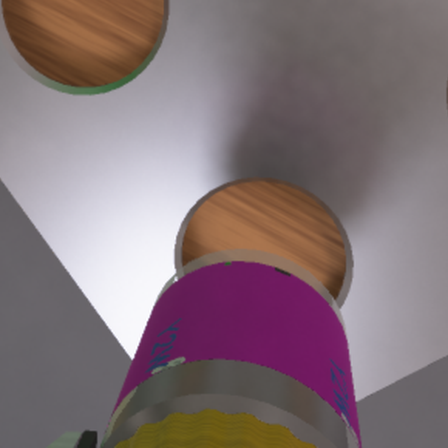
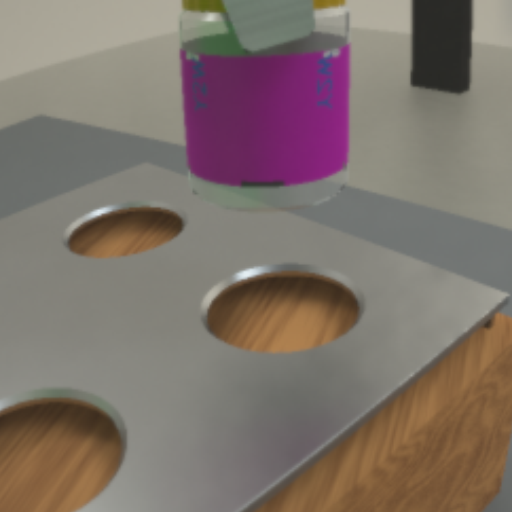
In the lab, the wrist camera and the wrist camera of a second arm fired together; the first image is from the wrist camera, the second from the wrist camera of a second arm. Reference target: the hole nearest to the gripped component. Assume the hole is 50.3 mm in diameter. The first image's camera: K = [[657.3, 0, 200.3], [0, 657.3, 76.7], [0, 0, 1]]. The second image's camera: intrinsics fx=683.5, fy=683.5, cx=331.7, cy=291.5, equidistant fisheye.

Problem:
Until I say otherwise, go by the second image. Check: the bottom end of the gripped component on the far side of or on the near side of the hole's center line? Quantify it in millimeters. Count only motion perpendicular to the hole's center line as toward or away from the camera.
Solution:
1 mm to the near side

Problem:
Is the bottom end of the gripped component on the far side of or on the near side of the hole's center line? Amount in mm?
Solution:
1 mm to the near side

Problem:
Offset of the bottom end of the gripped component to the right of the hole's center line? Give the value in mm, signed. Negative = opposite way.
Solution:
-2

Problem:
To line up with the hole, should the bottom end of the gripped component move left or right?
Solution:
Right

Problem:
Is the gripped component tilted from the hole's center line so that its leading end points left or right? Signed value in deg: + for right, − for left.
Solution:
-2
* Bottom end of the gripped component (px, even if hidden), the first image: (246,335)
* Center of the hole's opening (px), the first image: (261,263)
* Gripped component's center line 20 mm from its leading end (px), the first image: (240,391)
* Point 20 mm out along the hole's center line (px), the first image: (257,295)
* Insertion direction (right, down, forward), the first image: [0.15, -0.17, 0.97]
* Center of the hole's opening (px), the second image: (282,303)
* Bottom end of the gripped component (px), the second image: (268,184)
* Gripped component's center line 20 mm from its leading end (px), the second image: (266,119)
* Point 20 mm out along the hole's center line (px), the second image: (278,249)
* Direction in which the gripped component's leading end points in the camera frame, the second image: [-0.01, 0.87, 0.50]
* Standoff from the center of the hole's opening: 43 mm
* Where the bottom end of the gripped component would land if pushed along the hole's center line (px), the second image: (277,305)
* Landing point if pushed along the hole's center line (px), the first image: (258,257)
